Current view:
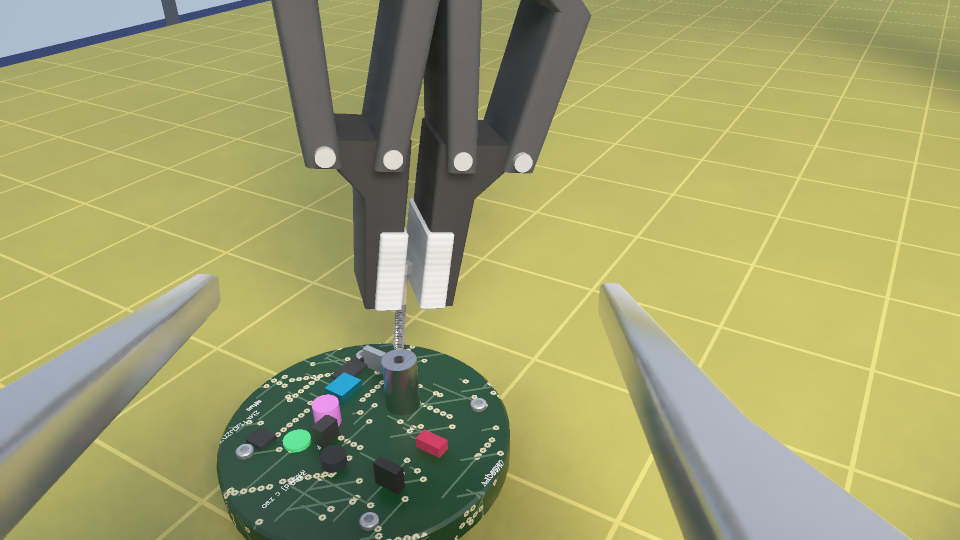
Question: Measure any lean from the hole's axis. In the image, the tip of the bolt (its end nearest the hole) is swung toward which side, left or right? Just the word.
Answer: left

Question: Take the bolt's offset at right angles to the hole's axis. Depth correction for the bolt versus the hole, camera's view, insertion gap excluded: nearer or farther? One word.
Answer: farther

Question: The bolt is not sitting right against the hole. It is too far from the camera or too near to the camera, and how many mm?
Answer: Too near to the camera, by 1.9 mm.

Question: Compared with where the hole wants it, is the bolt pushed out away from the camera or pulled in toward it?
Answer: Pulled in

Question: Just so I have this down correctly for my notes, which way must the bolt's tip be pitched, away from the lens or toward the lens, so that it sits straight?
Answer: Away
